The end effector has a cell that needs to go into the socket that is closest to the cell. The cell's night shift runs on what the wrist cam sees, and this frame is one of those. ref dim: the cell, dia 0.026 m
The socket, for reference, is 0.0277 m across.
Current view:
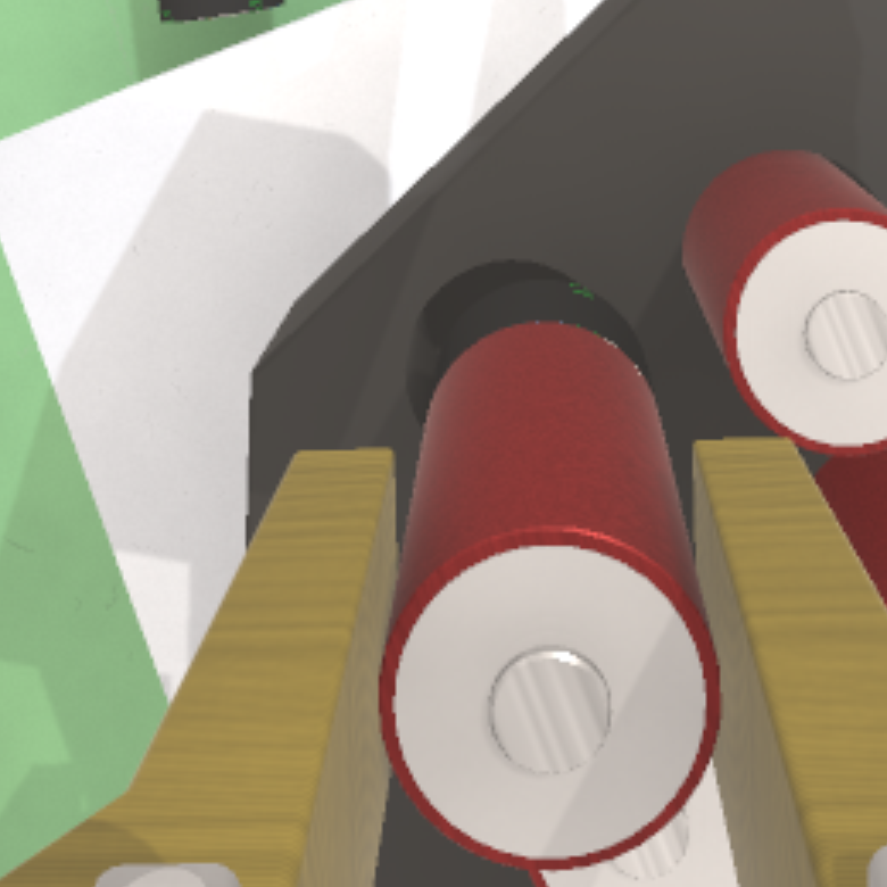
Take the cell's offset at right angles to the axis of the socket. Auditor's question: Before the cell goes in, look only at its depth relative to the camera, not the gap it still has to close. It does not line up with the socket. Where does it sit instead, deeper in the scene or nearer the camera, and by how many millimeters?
Nearer the camera, 2 mm
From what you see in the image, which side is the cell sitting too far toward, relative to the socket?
The right
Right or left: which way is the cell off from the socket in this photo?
It's off to the right.
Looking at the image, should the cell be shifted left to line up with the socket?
Yes
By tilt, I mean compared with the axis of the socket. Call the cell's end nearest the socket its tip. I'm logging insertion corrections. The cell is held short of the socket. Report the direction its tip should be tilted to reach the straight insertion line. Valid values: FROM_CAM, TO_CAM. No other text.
FROM_CAM
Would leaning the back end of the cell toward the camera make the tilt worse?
No
